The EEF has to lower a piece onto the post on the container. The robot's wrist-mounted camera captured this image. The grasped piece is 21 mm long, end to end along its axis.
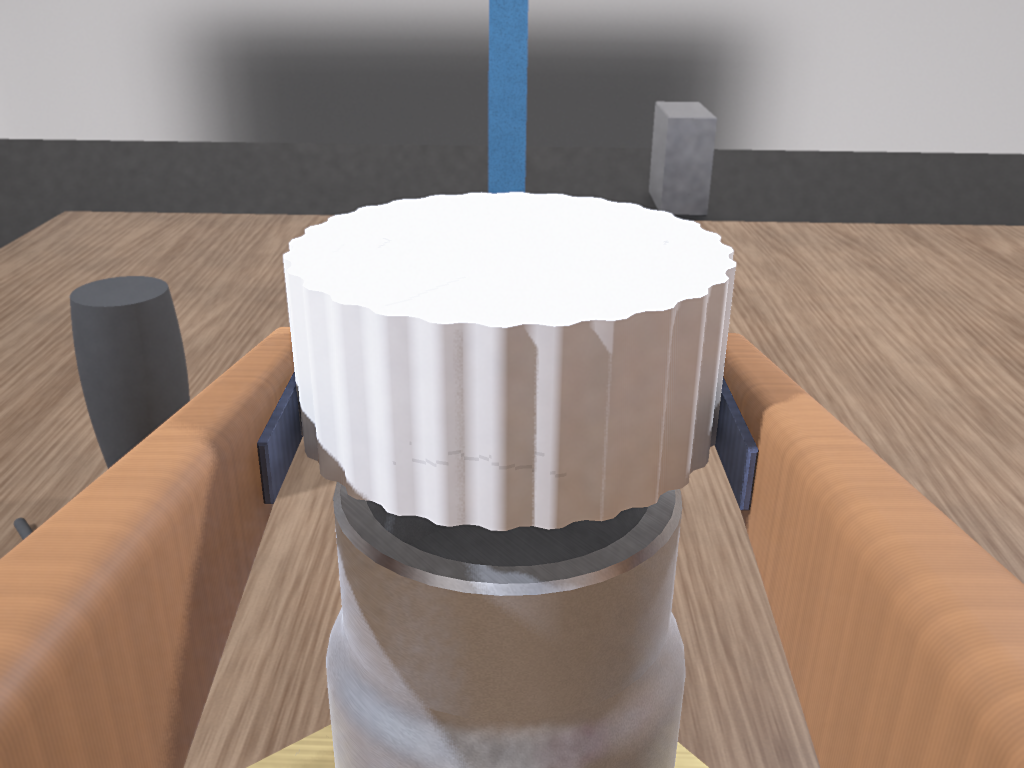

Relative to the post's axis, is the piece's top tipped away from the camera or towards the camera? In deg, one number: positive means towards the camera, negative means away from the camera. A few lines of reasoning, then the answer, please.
If it were straight, the piece would be seen about 63° from end-on
It's seen about 63° from end-on
Its top leans 63 - 63 = 0°
Answer: 0
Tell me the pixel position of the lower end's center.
[508, 415]
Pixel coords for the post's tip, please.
[508, 481]
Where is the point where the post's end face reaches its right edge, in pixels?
[673, 483]
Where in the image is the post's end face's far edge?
[508, 407]
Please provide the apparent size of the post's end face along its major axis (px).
334
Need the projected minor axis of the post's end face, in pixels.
176
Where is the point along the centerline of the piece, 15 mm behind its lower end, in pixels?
[509, 297]
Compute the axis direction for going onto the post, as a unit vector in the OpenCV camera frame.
[-0.01, 0.90, 0.43]
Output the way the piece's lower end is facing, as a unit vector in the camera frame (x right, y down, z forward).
[-0.01, 0.90, 0.43]
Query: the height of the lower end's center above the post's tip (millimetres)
9.2
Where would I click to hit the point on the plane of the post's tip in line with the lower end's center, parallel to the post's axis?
[508, 481]
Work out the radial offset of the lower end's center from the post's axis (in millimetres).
0.0
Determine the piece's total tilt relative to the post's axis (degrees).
0
